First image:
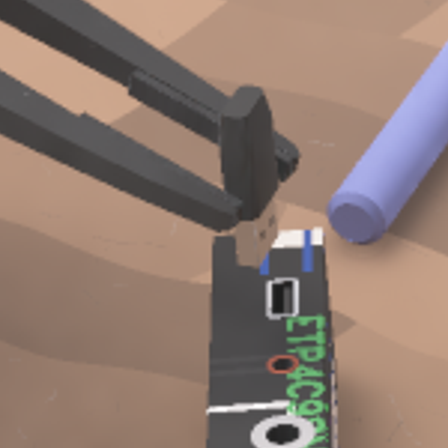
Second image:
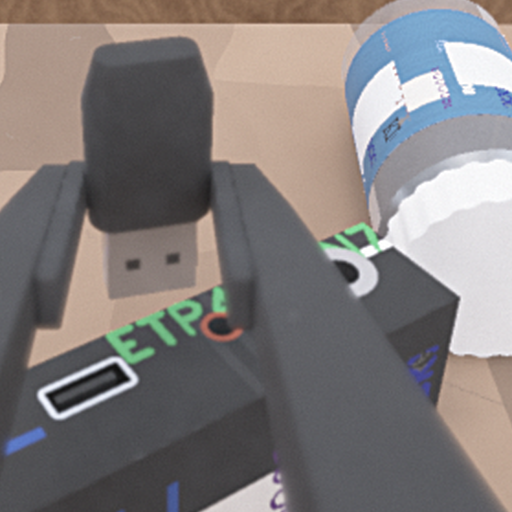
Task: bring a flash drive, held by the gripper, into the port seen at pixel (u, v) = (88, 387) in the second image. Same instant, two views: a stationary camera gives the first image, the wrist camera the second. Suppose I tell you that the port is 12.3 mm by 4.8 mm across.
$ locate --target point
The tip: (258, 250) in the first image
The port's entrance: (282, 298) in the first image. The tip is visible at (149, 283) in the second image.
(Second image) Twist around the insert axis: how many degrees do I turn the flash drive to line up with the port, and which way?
19°, counterclockwise
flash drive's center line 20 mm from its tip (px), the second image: (148, 161)
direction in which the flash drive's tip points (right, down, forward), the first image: [-0.04, 0.83, 0.56]

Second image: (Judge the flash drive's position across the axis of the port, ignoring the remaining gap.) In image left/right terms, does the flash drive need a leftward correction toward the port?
Yes

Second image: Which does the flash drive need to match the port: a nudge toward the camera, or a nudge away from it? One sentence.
It needs a nudge toward the camera.
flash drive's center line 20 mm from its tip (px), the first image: (249, 167)
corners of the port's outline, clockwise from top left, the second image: (42, 393), (116, 360), (133, 380), (57, 415)
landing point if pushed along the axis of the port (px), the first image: (266, 323)
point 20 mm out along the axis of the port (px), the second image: (81, 282)
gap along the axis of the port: 18 mm

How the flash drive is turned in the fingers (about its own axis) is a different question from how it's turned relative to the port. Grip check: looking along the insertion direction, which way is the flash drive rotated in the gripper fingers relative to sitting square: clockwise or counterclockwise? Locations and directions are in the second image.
Counterclockwise

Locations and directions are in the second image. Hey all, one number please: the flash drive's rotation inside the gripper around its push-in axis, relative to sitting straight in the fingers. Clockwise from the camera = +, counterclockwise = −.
-13°
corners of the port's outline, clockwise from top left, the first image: (271, 282), (294, 280), (294, 314), (271, 316)

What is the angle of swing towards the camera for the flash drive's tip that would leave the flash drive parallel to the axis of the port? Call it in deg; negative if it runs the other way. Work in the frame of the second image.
0

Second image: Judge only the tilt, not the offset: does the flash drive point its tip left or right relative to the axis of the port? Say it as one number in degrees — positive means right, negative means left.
0
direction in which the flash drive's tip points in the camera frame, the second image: [0.02, 0.83, 0.56]
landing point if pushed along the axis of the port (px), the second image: (151, 377)
